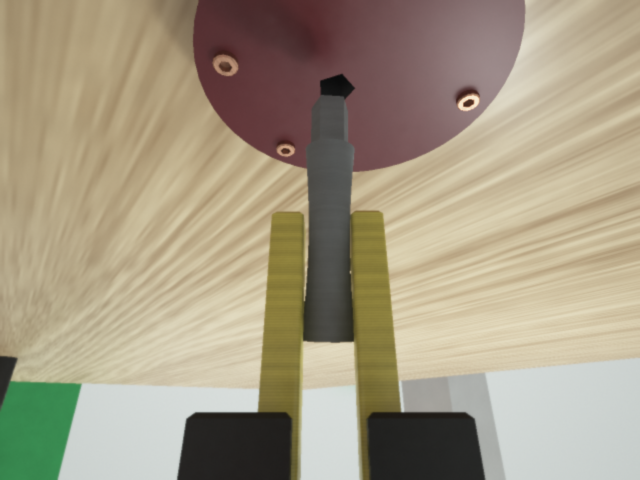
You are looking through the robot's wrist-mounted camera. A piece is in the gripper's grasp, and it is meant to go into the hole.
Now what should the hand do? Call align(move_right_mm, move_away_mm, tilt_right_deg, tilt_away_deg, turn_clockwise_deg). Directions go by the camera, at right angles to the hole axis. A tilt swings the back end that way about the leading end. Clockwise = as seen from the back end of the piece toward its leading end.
align(1.6, 4.9, 2, -13, -25)

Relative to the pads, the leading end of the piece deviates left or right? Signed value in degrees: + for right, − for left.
1
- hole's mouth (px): x=336, y=89
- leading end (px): x=330, y=104
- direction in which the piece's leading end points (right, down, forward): [0.01, -0.98, 0.21]
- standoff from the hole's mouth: 10.4 mm
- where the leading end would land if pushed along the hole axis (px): x=329, y=74
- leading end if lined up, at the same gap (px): x=337, y=118
